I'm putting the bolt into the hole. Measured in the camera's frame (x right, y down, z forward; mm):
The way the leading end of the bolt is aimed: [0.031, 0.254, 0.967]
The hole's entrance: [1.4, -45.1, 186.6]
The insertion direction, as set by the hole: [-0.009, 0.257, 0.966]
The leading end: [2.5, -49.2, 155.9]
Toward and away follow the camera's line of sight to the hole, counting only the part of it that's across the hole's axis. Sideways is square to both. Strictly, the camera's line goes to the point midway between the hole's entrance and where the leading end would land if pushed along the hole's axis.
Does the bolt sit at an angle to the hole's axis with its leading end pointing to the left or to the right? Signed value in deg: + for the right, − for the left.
+2

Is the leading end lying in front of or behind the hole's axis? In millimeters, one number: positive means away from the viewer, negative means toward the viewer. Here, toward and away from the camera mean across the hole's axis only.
-3.9

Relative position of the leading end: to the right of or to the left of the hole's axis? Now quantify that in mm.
right, 1.0 mm
